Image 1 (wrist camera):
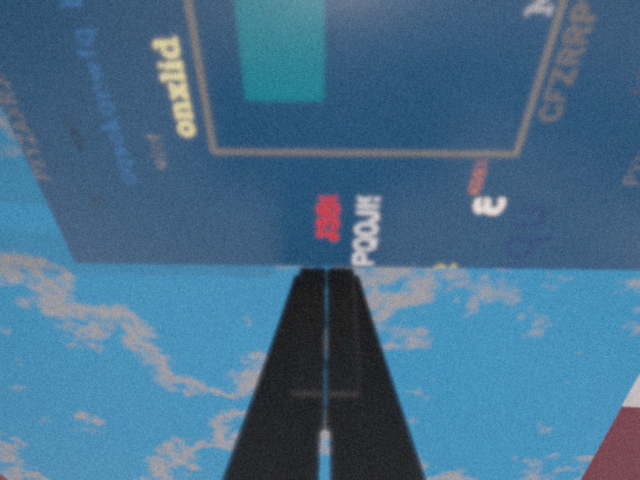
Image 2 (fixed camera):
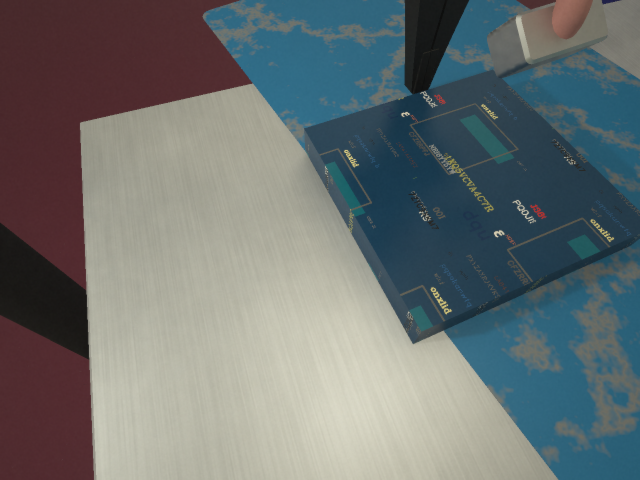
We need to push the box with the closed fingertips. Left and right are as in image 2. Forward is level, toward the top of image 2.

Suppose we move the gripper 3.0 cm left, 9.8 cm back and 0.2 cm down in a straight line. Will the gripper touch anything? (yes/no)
yes
